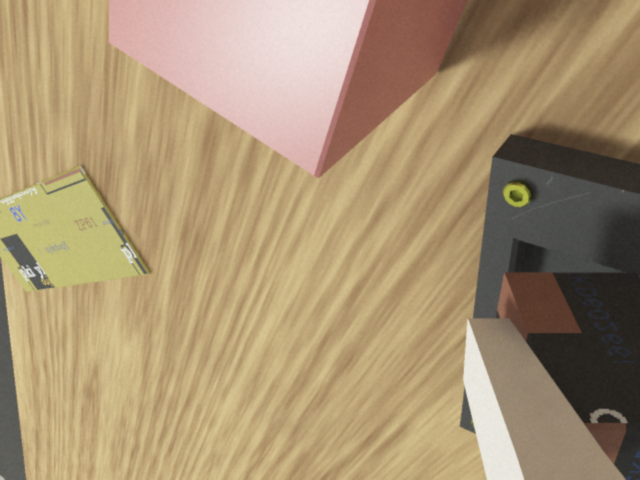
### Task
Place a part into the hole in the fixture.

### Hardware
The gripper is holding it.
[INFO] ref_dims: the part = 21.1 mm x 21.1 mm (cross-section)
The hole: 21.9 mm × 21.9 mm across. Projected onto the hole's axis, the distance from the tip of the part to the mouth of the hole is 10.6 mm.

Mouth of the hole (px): (567,306)
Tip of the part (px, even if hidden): (556,320)
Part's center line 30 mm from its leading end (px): (623,468)
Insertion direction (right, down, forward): [0.54, -0.54, 0.64]
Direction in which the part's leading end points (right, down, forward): [0.00, -0.55, 0.83]
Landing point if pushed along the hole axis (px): (574,283)
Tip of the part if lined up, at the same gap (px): (548,343)
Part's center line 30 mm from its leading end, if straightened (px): (489,452)

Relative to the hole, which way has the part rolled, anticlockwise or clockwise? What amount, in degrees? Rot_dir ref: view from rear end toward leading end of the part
Clockwise, 2°

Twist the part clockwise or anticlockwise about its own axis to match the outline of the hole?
Anticlockwise

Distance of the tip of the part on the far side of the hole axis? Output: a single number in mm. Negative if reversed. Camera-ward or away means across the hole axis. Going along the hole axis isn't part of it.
-5.8

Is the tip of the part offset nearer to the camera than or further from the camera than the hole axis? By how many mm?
Nearer, 5.8 mm

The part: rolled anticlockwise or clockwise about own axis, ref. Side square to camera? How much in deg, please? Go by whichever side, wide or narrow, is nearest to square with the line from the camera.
Clockwise, 28°

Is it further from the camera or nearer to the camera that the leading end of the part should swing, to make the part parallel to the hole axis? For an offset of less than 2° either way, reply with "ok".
Nearer

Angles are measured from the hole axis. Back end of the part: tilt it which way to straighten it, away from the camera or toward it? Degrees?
Away from the camera, 11°

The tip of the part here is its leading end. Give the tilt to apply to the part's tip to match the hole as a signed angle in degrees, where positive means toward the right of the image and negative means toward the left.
+32°
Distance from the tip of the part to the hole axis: 5.9 mm
